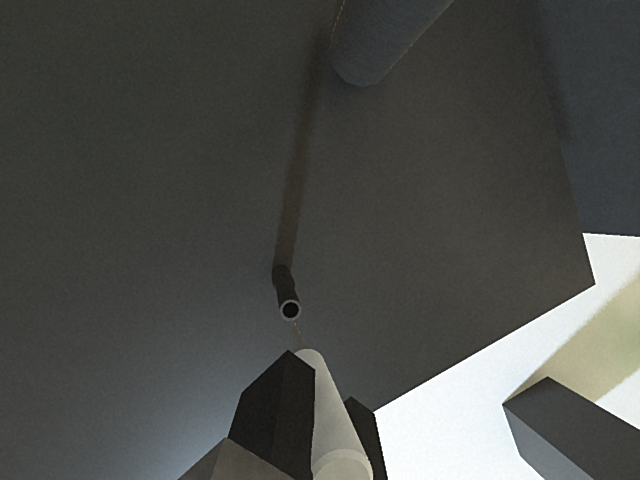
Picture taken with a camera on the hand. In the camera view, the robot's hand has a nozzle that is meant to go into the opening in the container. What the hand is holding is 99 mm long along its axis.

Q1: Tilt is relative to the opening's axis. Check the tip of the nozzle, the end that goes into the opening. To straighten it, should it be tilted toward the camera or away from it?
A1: Toward the camera
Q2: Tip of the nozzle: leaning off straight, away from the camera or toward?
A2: Away
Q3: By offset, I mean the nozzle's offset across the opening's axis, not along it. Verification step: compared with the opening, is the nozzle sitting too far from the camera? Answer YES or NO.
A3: NO
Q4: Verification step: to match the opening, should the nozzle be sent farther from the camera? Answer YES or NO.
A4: YES
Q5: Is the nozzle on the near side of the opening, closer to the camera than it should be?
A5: Yes
